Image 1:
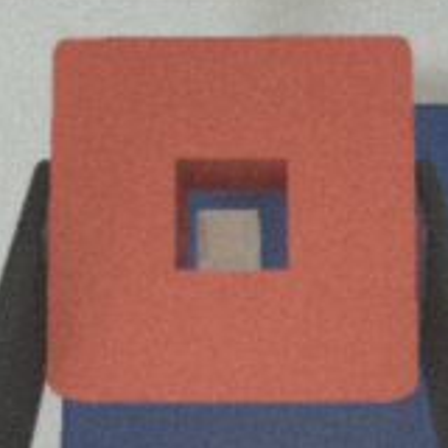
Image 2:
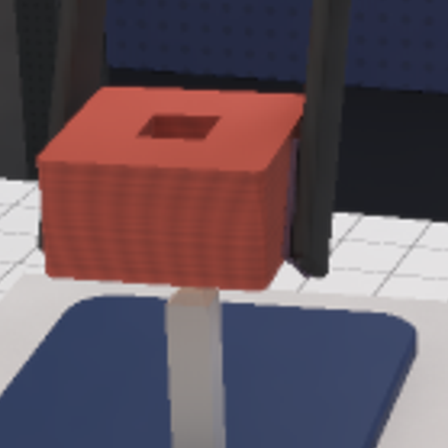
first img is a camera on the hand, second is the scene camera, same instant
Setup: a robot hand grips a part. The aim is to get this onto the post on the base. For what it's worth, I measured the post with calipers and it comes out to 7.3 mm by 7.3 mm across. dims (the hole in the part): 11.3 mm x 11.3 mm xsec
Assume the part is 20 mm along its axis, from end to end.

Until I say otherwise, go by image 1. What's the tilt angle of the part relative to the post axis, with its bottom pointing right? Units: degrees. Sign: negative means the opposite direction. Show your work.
Bottom at x=237, y=240
10 mm back along its center line: x=234, y=228
If it were straight, that would be at x=234, y=228
The difference has a component of 0.0 px left
At about 9.35 px/mm, that's 0.0 / 9.35 = 0.0 mm
Its upper end leans asin(0.0 / 10) = 0° that way
Final answer: 0
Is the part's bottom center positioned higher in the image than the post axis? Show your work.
Bottom at x=237, y=240, post at x=226, y=238
Gap along the axis ≈ 7.5 mm
Pushed straight on, it lands at x=239, y=249
Its miss has a component of 10.9 px toward the bottom of the picture
Scale that way ≈ 8.31 px/mm
Offset = 10.9 / 8.31 = 1.3 mm
Final answer: No
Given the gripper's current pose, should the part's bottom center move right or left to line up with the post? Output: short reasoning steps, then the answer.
Bottom at x=237, y=240, post at x=226, y=238
Gap along the axis ≈ 7.5 mm
Pushed straight on, it lands at x=239, y=249
Its miss has a component of 12.5 px right
Scale that way ≈ 8.38 px/mm
Offset = 12.5 / 8.38 = 1.5 mm
Final answer: Left
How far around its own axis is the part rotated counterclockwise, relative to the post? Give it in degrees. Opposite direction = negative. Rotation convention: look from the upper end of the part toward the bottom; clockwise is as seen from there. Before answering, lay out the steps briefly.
Across its bottom, its midline runs from x=77, y=241 to x=398, y=240
Matched to the post, that would run from x=77, y=241 to x=398, y=240
So it's rolled about 0°
Final answer: 0
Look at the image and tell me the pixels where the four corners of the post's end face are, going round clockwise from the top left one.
x=209, y=221, x=244, y=221, x=244, y=256, x=209, y=256
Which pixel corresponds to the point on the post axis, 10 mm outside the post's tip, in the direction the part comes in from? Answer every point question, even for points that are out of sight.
x=223, y=226
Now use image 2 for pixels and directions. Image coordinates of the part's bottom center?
x=183, y=242
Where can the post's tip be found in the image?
x=192, y=288
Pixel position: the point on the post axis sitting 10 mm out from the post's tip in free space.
x=189, y=231
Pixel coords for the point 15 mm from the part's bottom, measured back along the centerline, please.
x=179, y=155
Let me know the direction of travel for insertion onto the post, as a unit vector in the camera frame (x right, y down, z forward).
[0.05, 0.90, 0.44]
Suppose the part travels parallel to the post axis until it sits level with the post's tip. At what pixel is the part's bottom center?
x=185, y=284
